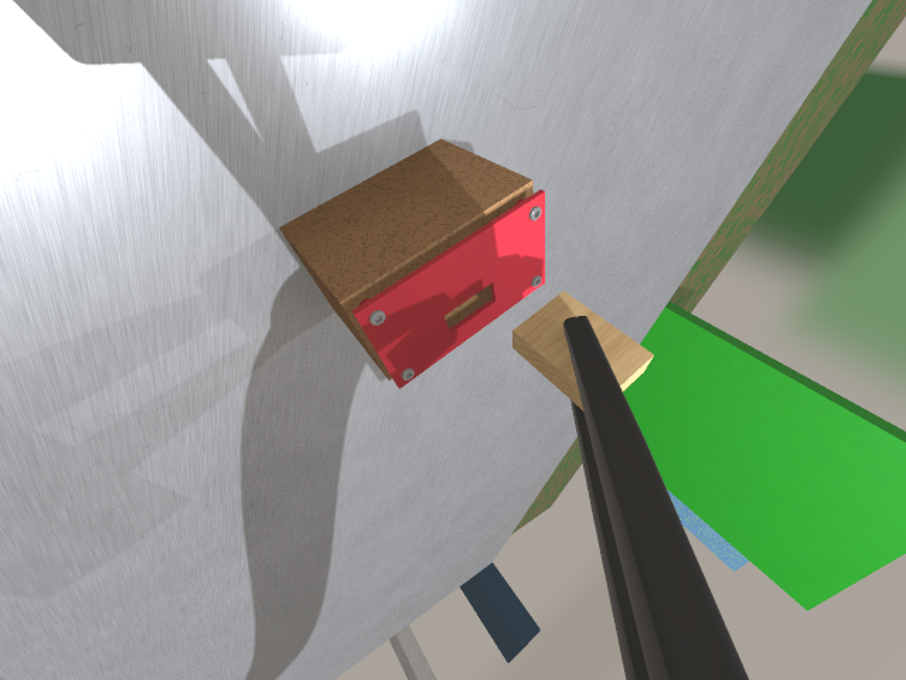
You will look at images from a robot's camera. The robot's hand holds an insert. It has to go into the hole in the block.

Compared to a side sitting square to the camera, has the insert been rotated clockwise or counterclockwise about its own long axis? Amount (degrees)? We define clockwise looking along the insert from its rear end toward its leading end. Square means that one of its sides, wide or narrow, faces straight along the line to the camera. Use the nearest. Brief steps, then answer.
Across its leading end, its midline runs from [512, 339] to [561, 300]
Square to the camera, that would run from [515, 346] to [560, 292]
So it's rolled about 29° clockwise
Final answer: Clockwise, 29°
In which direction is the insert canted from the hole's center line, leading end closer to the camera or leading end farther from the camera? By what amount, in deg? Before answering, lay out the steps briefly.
If it were straight, the insert would be seen about 63° from end-on
It's seen about 67° from end-on
Its rear end leans 67 - 63 = 4° farther from the camera, so its leading end points closer to the camera
Final answer: Closer, 4°
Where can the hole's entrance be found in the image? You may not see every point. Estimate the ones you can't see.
[471, 308]
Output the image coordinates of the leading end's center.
[537, 319]
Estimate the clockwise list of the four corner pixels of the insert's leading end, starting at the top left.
[512, 330], [563, 290], [560, 310], [512, 347]
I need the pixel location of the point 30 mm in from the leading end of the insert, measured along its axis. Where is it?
[612, 379]
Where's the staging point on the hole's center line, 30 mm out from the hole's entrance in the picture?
[526, 354]
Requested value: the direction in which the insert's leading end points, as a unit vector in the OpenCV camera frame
[-0.62, -0.61, 0.50]
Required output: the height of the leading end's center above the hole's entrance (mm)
25.7 mm
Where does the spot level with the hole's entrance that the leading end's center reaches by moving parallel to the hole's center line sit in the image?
[488, 282]
